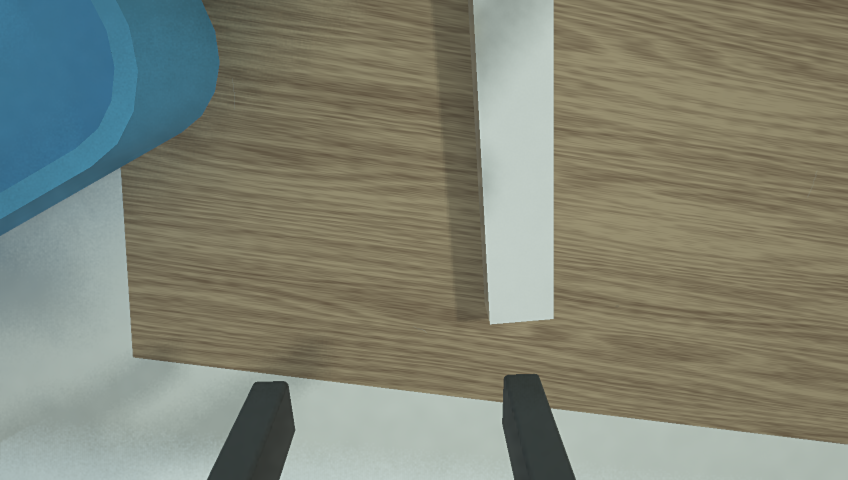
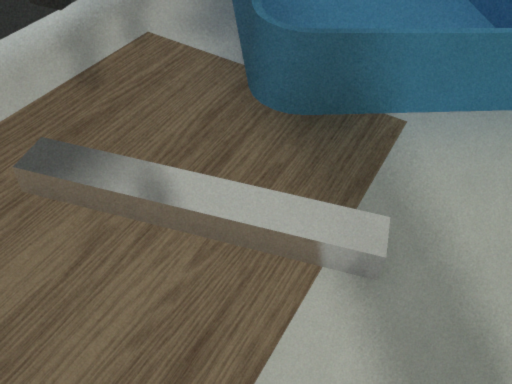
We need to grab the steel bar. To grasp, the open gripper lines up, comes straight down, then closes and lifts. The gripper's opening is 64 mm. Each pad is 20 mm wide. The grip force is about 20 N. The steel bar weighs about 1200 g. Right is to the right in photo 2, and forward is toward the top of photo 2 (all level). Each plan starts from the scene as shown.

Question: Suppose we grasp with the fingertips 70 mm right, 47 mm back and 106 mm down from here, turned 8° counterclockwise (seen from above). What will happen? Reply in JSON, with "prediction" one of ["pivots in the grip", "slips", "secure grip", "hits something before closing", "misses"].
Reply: {"prediction": "hits something before closing"}

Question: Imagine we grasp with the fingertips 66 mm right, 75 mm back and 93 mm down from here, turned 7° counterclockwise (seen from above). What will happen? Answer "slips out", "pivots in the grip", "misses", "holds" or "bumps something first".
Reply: misses

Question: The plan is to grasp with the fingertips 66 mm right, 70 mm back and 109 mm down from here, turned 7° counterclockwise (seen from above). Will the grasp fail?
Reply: No

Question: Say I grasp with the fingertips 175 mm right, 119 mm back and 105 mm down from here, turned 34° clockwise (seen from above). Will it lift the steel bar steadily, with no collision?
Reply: No.

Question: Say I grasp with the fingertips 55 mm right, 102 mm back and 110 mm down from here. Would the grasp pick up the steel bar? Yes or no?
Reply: No

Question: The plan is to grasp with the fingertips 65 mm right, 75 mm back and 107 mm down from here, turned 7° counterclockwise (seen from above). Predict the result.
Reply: It's held firmly, and lifts cleanly.

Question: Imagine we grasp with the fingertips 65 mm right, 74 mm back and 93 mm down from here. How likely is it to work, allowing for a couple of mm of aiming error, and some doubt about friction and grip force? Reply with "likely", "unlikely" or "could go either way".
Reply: unlikely

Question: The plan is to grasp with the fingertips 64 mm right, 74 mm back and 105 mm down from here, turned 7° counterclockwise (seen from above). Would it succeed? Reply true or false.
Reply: true

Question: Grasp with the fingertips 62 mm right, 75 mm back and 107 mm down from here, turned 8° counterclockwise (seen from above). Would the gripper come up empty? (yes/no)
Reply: no

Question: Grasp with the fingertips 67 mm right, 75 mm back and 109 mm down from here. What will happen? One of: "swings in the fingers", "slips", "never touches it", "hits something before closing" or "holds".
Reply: holds

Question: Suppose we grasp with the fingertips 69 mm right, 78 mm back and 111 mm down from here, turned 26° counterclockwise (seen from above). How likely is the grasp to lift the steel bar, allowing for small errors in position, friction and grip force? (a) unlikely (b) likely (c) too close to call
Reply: a

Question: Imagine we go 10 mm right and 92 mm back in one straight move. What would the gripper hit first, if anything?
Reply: Nothing

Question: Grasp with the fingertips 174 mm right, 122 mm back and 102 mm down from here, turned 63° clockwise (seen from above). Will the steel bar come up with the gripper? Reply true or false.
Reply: false

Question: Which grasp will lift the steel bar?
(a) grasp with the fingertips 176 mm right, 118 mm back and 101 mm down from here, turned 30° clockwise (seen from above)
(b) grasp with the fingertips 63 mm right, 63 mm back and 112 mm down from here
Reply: (b)
